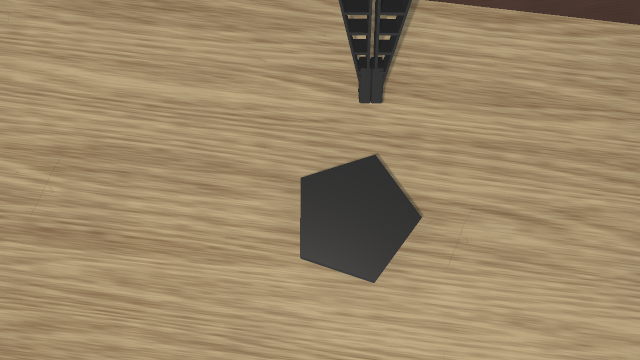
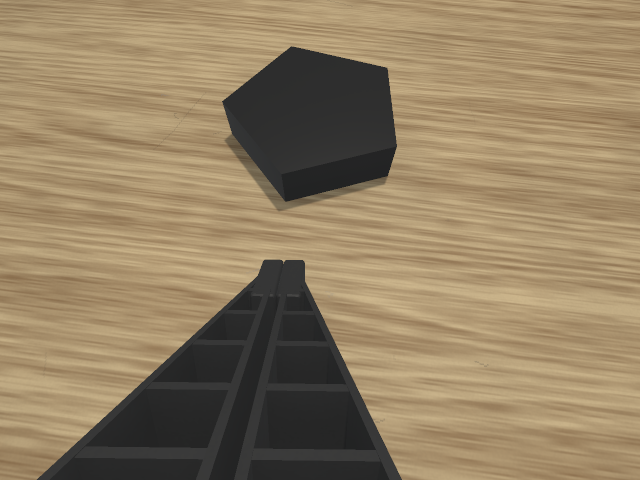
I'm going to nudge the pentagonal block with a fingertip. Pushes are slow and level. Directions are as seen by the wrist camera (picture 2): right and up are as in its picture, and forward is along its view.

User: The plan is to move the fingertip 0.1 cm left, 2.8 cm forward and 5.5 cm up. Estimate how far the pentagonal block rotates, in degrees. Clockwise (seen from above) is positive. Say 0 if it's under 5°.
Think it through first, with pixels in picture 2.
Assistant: The push goes from [284, 282] to [287, 150].
In picture 2, it goes mostly up.
The center of mass is at [316, 119].
The push's line passes left of the center of mass.
Pushing up, left of the center of mass, turns it clockwise.
Answer: 15
